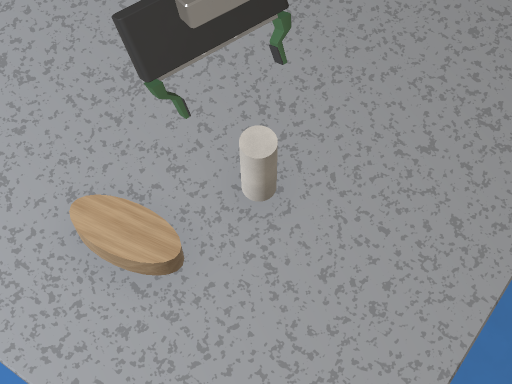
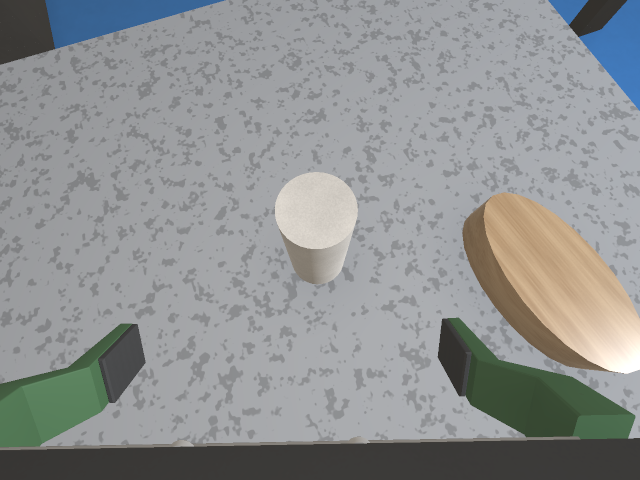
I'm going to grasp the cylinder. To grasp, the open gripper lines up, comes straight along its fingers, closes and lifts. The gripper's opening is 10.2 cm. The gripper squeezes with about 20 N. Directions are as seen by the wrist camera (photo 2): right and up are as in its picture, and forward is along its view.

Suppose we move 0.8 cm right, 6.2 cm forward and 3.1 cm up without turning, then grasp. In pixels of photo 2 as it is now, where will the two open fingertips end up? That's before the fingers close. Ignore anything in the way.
(219, 247) and (411, 244)

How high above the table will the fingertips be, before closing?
5.3 cm

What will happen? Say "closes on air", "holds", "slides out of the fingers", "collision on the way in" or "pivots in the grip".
holds

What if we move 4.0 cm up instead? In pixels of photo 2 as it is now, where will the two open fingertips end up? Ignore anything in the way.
(142, 227) and (439, 223)

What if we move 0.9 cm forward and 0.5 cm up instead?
(155, 322) and (430, 318)
